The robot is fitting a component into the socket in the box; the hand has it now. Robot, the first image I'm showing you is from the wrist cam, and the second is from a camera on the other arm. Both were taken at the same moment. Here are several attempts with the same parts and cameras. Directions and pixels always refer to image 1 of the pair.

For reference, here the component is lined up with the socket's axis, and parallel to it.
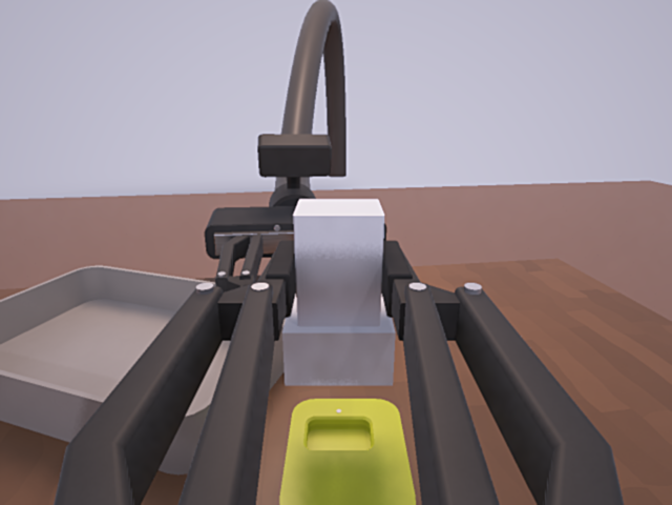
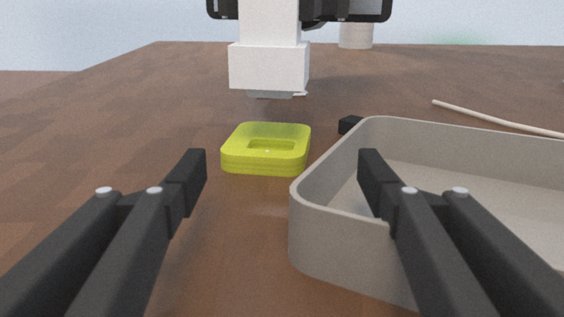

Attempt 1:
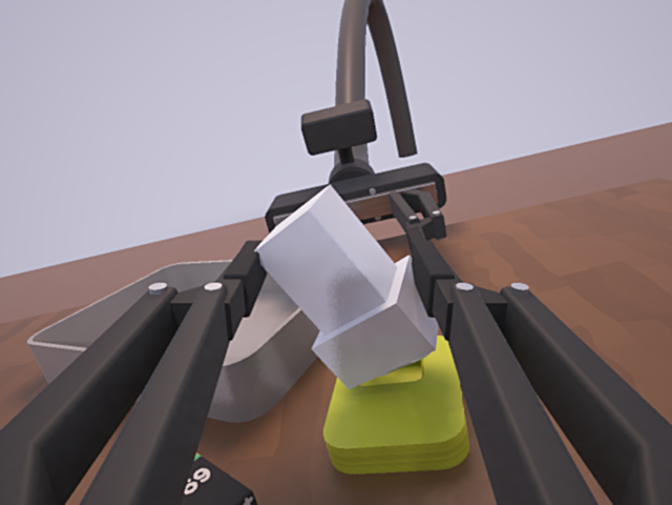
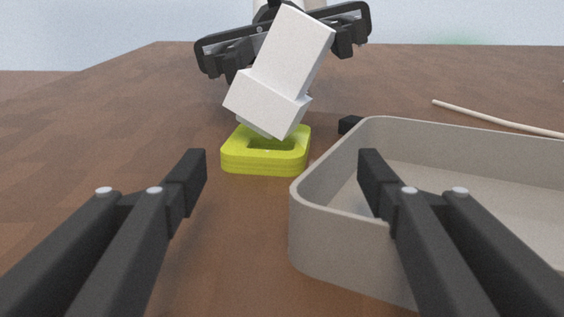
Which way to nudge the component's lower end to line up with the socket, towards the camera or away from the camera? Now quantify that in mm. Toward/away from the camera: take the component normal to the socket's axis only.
away, 5 mm

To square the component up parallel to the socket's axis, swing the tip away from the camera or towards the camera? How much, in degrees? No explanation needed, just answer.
away, 2.5°
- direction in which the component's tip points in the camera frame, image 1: [0.63, 0.75, 0.20]
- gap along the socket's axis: 9 mm

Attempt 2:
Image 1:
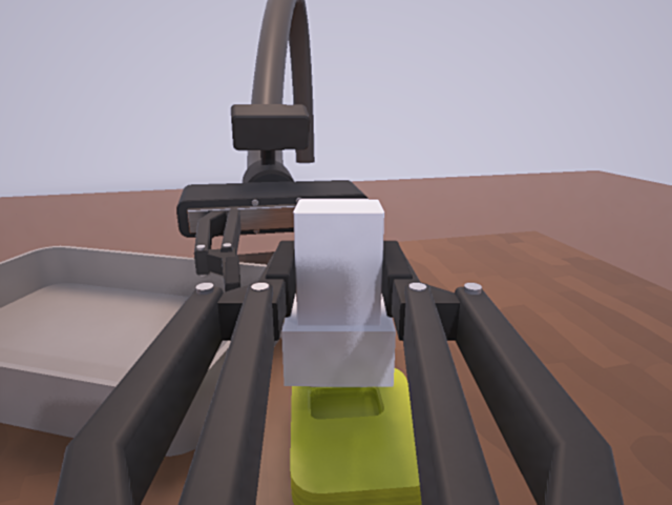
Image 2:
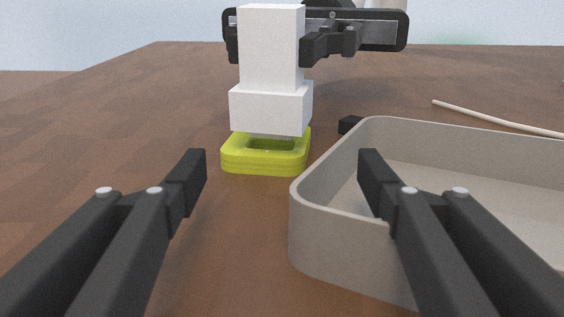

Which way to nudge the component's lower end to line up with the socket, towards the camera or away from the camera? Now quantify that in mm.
towards, 5 mm

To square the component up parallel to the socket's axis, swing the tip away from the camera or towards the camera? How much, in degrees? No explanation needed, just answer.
away, 3.0°
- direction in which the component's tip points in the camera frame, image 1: [0.00, 0.96, 0.29]
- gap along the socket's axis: 8 mm
